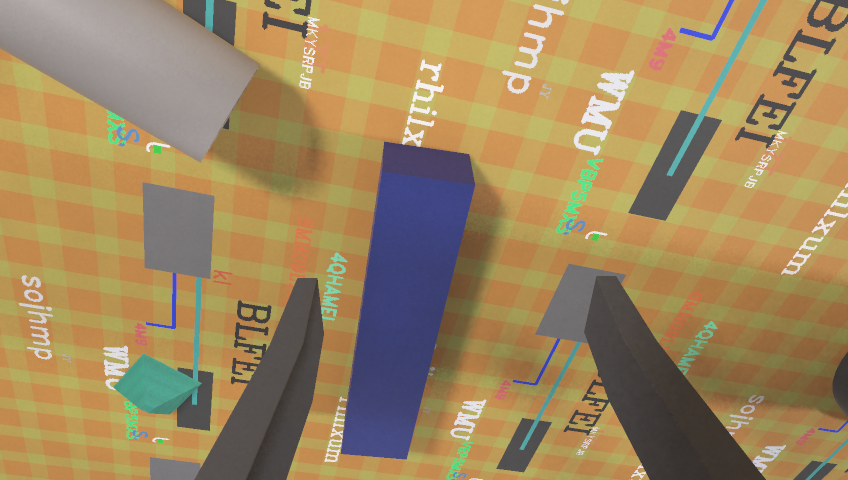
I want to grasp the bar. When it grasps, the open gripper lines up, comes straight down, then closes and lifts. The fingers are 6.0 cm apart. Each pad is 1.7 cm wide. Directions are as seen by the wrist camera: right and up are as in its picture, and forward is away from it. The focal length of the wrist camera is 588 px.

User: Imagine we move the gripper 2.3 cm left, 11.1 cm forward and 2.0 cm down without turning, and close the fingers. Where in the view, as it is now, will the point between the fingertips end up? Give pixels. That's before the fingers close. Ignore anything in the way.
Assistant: (384, 325)

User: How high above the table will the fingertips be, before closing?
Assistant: 1.4 cm

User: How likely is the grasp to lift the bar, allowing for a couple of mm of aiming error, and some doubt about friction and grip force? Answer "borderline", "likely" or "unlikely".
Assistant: likely

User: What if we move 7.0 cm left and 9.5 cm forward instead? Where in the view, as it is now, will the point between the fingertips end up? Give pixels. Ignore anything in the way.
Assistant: (260, 278)

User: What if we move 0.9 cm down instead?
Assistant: (456, 348)
